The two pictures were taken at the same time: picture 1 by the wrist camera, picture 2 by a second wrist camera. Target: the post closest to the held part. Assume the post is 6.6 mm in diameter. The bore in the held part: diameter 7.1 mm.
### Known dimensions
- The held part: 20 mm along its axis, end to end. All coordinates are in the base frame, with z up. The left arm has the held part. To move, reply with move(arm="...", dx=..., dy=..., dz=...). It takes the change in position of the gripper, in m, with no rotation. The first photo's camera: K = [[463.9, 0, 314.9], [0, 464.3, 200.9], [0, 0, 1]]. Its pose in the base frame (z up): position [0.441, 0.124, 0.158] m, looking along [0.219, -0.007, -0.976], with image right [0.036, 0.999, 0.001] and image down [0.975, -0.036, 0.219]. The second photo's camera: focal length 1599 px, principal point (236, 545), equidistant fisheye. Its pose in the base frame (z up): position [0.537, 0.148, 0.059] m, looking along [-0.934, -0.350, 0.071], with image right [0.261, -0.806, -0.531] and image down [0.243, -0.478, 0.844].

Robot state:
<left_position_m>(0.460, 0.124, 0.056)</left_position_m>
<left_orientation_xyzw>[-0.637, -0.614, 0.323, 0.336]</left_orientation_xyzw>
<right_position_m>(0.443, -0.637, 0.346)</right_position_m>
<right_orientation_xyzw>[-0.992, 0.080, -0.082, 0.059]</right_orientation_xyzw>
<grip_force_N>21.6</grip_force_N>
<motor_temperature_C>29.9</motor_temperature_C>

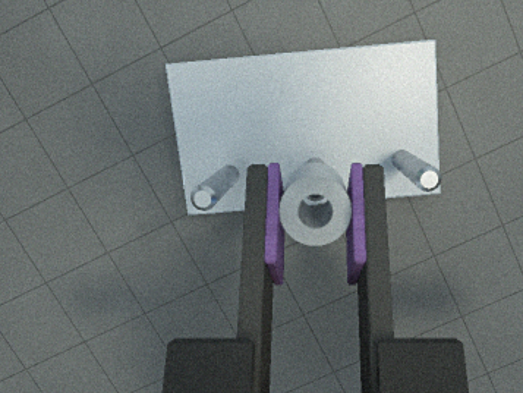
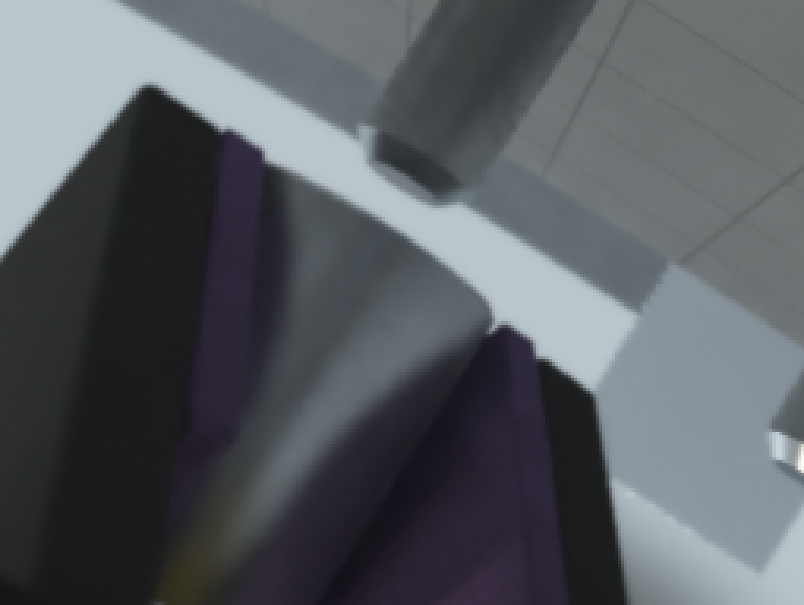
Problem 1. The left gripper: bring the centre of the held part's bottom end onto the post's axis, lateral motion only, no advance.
move(arm="left", dx=0.000, dy=0.000, dz=0.000)
